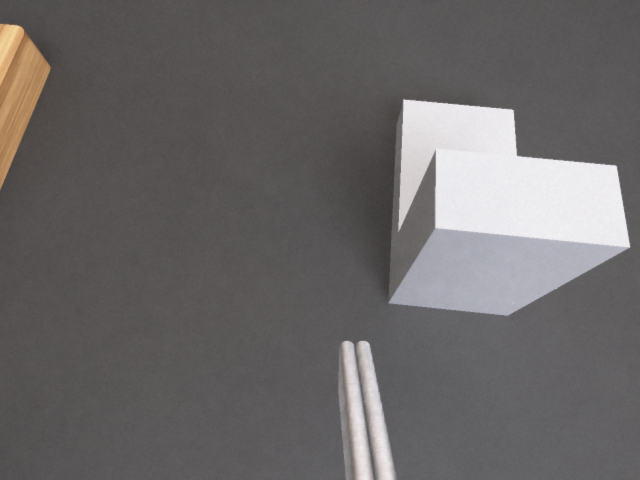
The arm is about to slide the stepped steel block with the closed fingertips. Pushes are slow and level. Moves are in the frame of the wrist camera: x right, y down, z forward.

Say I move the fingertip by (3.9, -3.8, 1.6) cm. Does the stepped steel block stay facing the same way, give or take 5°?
Yes.
